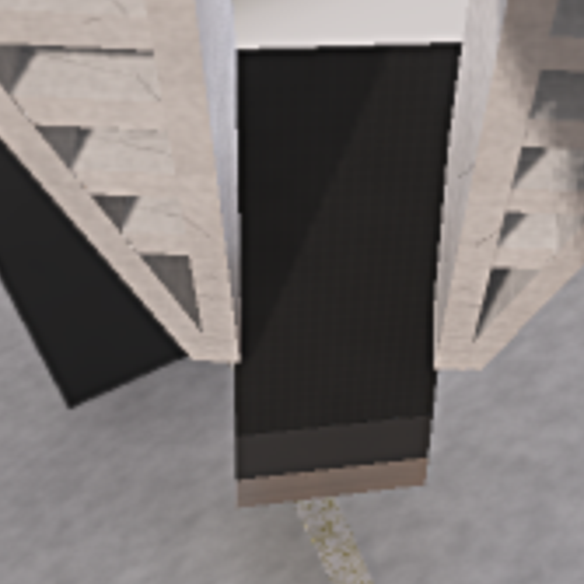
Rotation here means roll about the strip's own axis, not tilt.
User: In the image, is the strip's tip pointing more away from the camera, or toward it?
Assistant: away
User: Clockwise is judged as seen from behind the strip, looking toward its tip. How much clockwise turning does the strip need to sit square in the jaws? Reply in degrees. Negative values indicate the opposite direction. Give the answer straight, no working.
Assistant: 13
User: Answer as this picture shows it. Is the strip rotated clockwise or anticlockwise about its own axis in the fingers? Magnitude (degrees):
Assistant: 13° anticlockwise
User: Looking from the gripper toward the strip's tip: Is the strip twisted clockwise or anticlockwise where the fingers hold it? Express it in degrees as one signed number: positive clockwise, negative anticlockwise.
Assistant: -13
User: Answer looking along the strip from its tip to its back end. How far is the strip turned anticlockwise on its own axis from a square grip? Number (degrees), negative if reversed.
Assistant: -13
